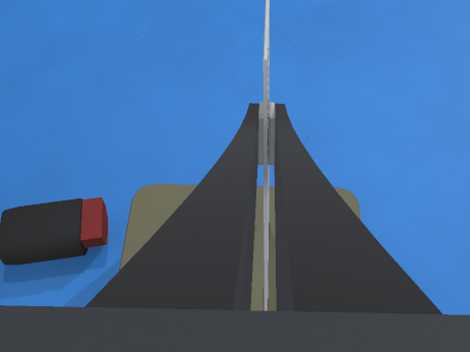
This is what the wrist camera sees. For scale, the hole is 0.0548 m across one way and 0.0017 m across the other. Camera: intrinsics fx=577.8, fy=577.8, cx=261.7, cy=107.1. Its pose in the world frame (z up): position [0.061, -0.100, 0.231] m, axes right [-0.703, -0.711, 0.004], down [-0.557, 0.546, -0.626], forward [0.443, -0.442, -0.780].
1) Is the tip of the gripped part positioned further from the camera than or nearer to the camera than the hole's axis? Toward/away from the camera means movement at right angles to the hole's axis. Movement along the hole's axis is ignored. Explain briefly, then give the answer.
Tip at (266,265), hole at (266,270)
Gap along the axis ≈ 13.5 mm
Pushed straight in, it lands at (266,281)
Its miss has a component of 11.8 px nearer to the camera
Scale that way ≈ 2.8 px/mm
Offset = 11.8 / 2.8 = 4.2 mm
Final answer: Nearer
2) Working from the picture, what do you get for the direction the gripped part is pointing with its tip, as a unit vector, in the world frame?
[-0.27, 0.25, -0.93]
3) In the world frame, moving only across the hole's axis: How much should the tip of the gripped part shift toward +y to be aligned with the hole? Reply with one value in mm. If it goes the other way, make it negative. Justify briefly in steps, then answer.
Move to the right ≈ -0.2 mm, along [-0.72, -0.69, 0.00]
Move further from the camera ≈ 4.2 mm, along [0.69, -0.72, 0.00]
y: -0.2 × -0.69 + 4.2 × -0.72 = -2.9 mm
Final answer: -2.9
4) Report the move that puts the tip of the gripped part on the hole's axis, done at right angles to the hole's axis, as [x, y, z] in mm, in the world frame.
[3.1, -2.9, 0.0]
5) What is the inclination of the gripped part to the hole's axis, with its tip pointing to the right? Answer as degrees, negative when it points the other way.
1
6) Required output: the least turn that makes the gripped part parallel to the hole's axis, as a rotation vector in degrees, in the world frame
[-15, -16, 0]
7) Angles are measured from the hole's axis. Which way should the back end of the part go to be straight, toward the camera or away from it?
Toward the camera, by 21°.
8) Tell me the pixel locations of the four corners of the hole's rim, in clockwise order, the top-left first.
(264,201), (269,201), (267,350), (262,350)
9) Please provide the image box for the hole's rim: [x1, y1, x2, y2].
[262, 201, 269, 350]
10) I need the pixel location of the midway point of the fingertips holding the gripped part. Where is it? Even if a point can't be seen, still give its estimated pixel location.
(266,124)
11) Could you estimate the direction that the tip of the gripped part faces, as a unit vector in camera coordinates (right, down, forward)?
[0.00, 0.87, 0.50]
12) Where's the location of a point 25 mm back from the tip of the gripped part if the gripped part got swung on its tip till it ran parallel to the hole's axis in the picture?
(267,229)
